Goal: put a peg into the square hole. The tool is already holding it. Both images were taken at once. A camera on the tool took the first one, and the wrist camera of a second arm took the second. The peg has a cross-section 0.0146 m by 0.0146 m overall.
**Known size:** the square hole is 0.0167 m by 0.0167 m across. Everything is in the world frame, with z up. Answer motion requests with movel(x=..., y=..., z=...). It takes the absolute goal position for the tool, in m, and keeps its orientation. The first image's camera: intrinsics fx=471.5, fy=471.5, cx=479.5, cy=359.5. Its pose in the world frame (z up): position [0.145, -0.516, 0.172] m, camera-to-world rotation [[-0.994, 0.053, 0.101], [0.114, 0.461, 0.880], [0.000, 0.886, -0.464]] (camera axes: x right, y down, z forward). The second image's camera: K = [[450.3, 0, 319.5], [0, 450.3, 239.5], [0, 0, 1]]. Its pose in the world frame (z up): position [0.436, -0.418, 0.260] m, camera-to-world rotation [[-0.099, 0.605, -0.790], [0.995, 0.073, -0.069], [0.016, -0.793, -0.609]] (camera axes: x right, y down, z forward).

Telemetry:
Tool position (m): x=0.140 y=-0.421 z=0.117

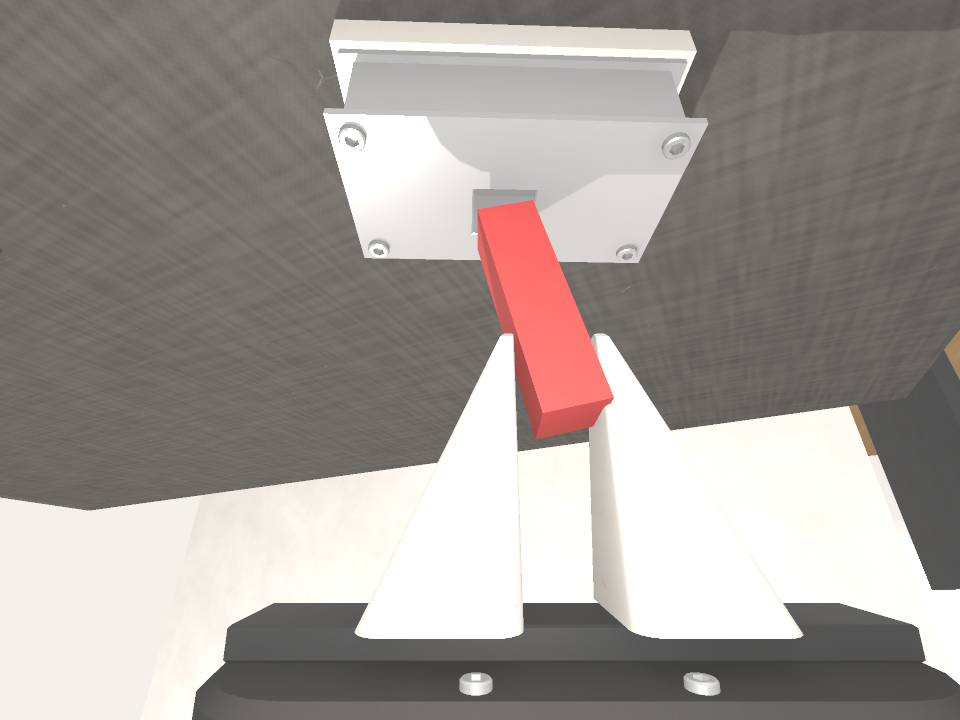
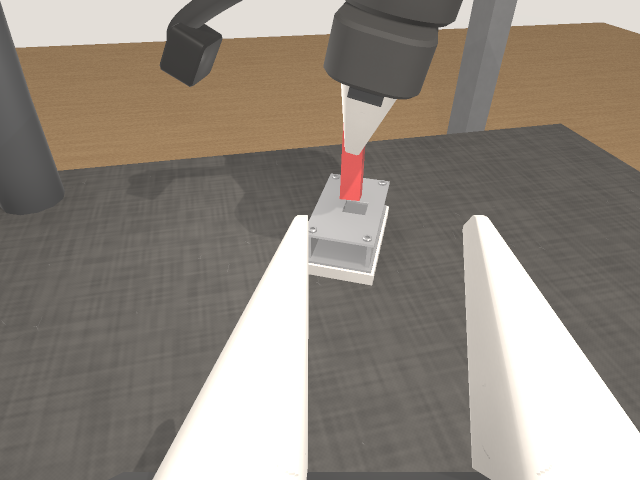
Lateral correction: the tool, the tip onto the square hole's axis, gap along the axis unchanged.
movel(x=0.140, y=-0.417, z=0.117)
